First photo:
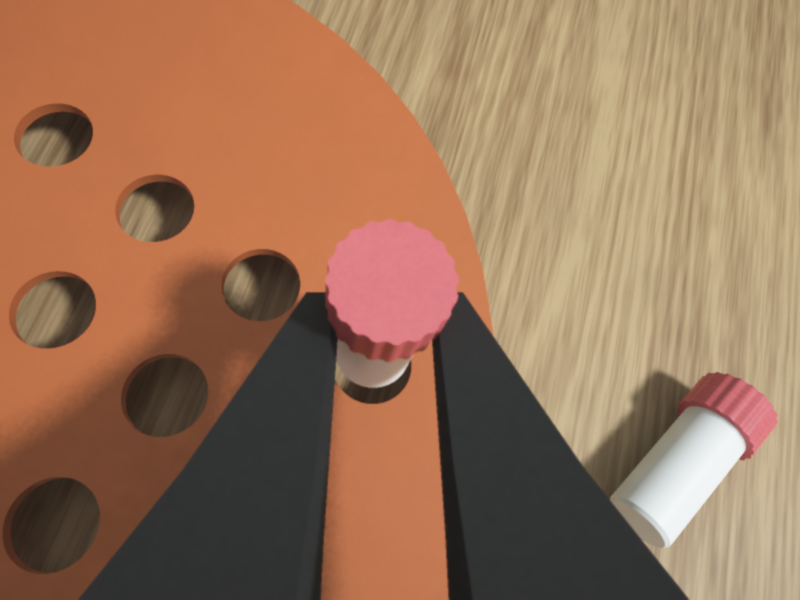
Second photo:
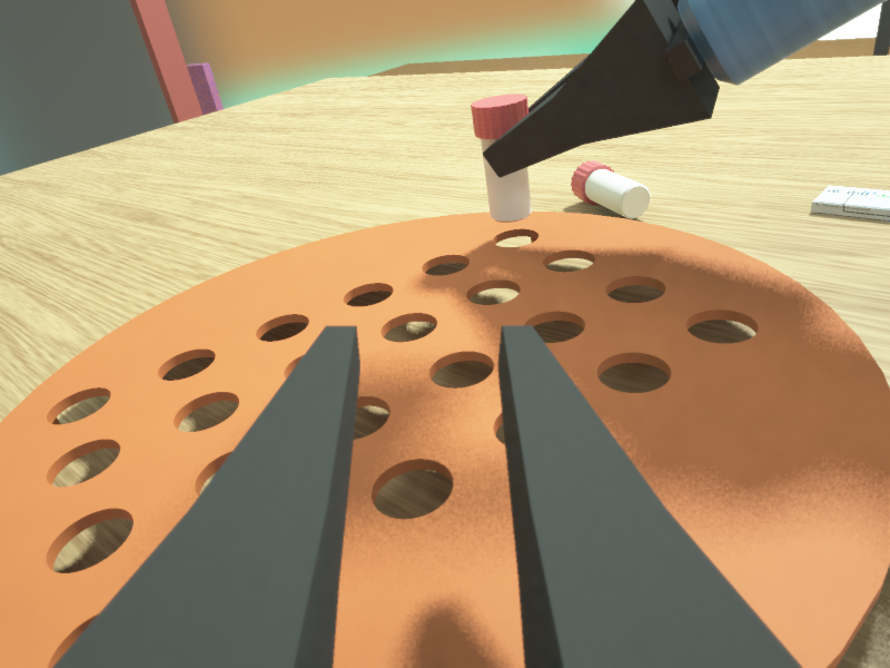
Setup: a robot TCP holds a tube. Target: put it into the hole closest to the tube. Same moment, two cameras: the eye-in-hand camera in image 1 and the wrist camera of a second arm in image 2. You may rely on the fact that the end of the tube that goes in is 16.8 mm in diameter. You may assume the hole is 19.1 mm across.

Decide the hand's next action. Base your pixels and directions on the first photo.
It's lined up and straight, so guide it straight in.
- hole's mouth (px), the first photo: (372, 364)
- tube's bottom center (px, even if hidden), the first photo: (372, 351)
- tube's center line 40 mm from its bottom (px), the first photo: (389, 290)
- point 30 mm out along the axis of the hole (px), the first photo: (383, 328)
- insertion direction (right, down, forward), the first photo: [-0.11, 0.33, 0.94]
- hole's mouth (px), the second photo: (515, 237)
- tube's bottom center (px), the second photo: (511, 215)
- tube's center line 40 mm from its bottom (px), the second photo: (500, 114)
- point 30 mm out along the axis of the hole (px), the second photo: (507, 166)
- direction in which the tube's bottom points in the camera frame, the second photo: [0.15, 0.85, 0.50]
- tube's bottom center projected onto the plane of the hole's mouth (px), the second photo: (513, 238)
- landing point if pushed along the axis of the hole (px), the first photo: (369, 361)
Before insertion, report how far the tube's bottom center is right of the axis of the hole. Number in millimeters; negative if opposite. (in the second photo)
-0.8
